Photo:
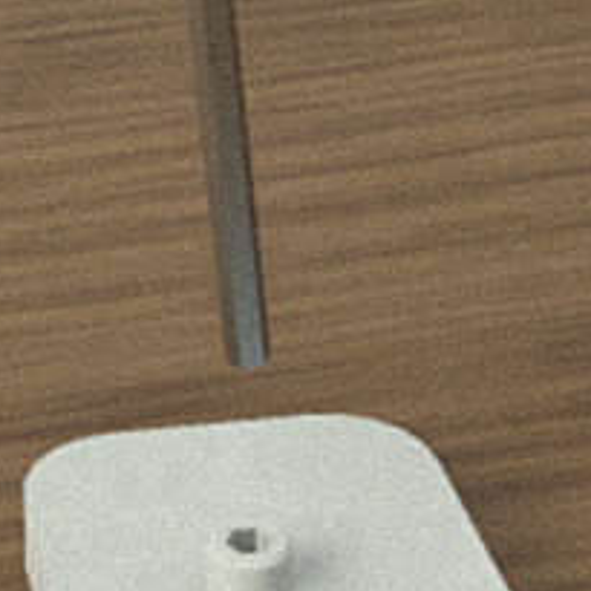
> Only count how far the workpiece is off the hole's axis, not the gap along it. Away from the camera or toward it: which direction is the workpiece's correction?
Toward the camera.
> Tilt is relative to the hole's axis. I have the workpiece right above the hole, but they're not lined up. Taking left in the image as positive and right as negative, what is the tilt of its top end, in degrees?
6°
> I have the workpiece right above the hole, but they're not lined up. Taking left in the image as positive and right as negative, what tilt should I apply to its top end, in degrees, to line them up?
-6°
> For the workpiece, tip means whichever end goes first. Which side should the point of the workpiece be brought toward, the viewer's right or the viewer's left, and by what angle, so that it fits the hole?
The viewer's left, 6°
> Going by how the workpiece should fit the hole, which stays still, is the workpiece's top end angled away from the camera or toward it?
The top end is angled 2 degrees toward the camera.
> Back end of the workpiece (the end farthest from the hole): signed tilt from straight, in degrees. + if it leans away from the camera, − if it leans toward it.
-2°
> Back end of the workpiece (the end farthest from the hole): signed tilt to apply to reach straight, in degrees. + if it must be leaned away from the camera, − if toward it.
2°
